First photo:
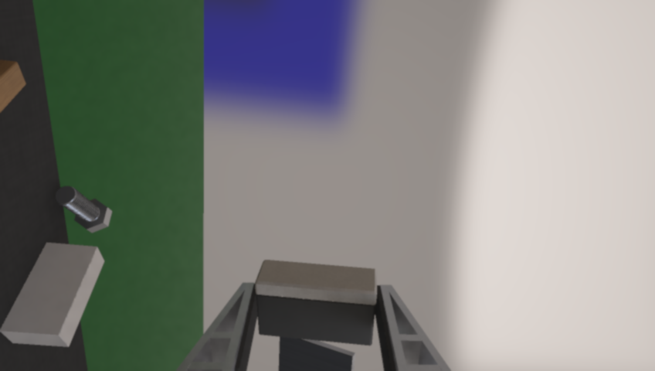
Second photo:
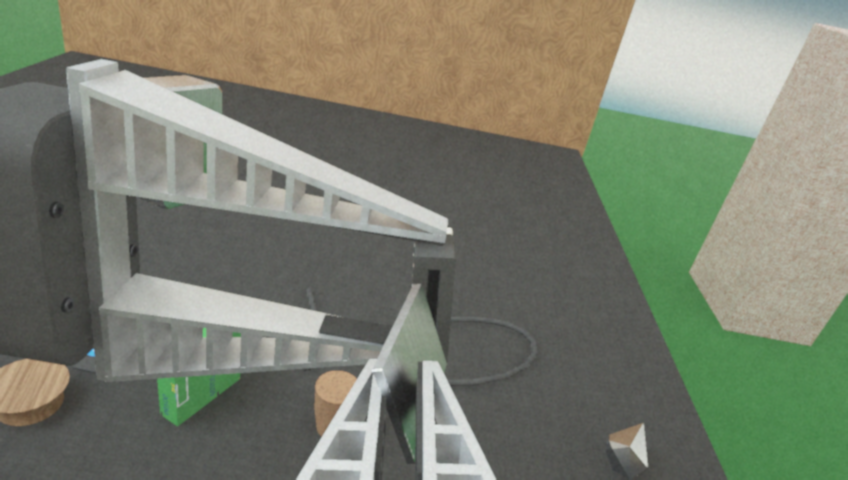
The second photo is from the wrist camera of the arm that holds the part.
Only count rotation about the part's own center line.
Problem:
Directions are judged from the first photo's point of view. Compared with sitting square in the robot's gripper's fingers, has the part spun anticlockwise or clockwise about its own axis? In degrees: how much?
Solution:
Clockwise, 19 degrees

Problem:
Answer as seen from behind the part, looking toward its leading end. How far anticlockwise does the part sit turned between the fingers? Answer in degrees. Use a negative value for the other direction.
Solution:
19

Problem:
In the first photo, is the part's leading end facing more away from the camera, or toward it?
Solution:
Toward

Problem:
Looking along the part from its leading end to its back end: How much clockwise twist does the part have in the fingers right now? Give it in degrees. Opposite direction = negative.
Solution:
19
